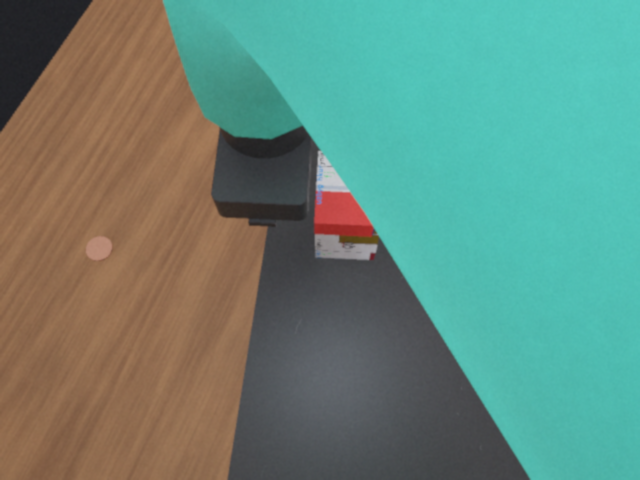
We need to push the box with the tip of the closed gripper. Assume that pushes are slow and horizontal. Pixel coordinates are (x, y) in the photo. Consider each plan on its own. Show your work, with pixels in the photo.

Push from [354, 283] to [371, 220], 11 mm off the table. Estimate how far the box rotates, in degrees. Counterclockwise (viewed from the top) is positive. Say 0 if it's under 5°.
Center of mass: [347, 207]
Looking along the push, its line passes 22 mm right of the center of mass.
Pushing on the right turns it counterclockwise.
Answer: 48

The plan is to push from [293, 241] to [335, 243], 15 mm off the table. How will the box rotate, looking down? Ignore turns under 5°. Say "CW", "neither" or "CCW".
Center of mass: [347, 207]
Looking along the push, its line passes 23 mm right of the center of mass.
Pushing on the right turns it counterclockwise.
Answer: CCW

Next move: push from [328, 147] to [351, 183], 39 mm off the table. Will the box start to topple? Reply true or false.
Center of mass: [347, 207]
The push is 39 mm up, and the edge of the base is 35 mm past the center of mass.
Tipping takes table friction over about 0.9, and most tables have less.
Answer: false

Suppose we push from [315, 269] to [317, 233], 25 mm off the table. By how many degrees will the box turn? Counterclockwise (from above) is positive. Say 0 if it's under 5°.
Center of mass: [347, 207]
Looking along the push, its line passes 24 mm left of the center of mass.
Pushing on the left turns it clockwise.
Answer: -25

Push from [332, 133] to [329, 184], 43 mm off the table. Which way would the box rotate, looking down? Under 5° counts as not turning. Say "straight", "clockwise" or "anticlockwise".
Center of mass: [347, 207]
Looking along the push, its line passes 16 mm right of the center of mass.
Pushing on the right turns it counterclockwise.
Answer: anticlockwise

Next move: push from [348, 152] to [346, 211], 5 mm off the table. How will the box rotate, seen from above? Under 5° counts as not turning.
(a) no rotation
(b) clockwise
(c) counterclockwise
Center of mass: [347, 207]
The line of the push goes through the center of mass.
That leaves almost no lever to turn it.
Answer: a

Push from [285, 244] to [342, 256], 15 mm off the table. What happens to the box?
Center of mass: [347, 207]
Looking along the push, its line passes 35 mm right of the center of mass.
Pushing on the right turns it counterclockwise.
Answer: It slides, and turns counterclockwise by about 30° (seen from above).
